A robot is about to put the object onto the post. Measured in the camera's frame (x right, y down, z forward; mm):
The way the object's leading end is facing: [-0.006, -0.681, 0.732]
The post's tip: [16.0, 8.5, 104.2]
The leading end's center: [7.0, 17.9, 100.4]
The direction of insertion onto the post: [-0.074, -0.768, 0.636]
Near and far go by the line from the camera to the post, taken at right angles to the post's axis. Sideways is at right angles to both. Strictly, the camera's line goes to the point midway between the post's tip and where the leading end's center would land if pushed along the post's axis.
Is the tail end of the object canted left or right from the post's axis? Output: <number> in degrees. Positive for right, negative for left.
-2
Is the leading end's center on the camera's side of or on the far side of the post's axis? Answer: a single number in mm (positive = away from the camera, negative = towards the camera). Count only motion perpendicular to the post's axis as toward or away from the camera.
+1.3
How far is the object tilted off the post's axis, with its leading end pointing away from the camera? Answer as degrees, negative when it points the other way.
+8
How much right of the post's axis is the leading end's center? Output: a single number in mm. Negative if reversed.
-10.1
